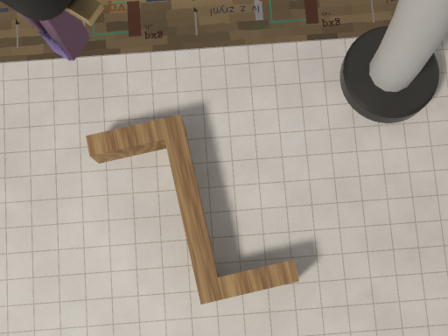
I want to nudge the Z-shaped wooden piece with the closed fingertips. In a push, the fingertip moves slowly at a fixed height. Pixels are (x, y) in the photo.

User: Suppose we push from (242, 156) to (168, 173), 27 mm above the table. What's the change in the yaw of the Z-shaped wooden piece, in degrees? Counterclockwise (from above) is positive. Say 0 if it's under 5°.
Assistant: 19
